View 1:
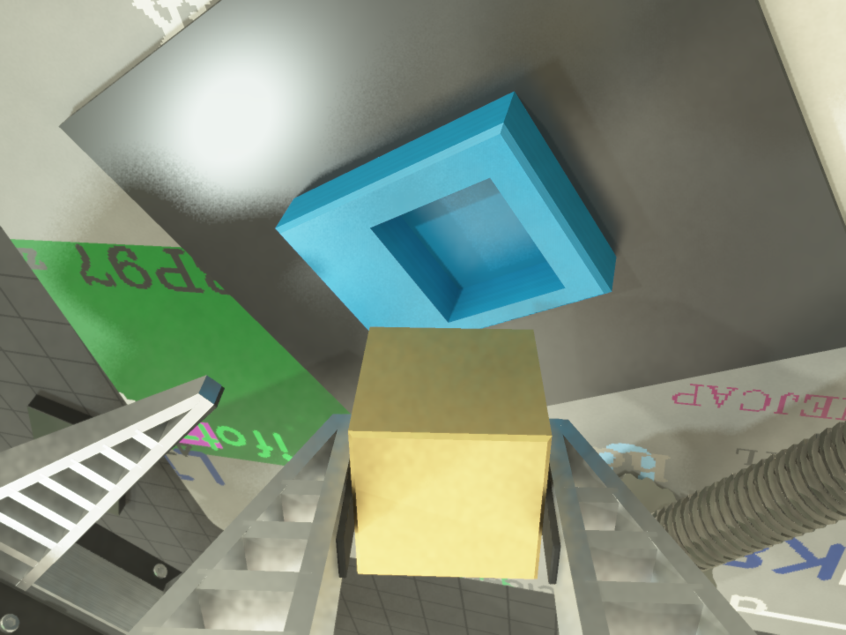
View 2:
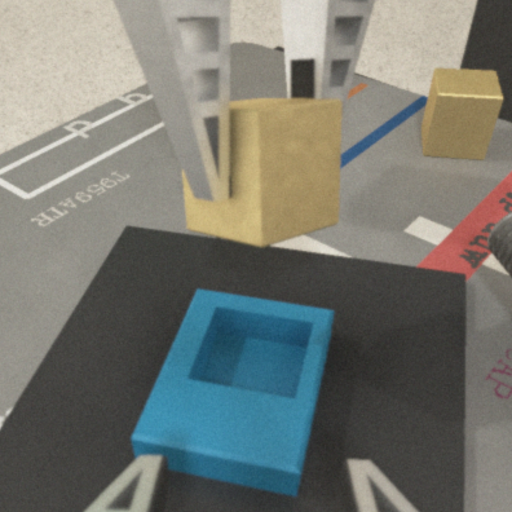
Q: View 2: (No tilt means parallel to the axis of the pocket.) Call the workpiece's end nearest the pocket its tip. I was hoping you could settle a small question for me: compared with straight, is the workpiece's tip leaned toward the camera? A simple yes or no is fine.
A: Yes
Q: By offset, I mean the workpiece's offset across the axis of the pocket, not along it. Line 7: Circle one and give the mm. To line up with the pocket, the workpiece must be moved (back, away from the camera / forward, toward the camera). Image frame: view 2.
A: Forward, toward the camera, 6.2 mm
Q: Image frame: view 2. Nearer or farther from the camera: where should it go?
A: nearer
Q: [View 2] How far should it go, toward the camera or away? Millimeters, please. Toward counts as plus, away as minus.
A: +6.2 mm
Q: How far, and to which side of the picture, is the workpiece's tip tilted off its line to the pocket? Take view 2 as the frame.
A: 3° to the right
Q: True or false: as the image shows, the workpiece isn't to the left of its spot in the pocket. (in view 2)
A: True
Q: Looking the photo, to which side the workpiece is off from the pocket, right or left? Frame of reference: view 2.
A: Right
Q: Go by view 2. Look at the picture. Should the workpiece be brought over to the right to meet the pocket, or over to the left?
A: left
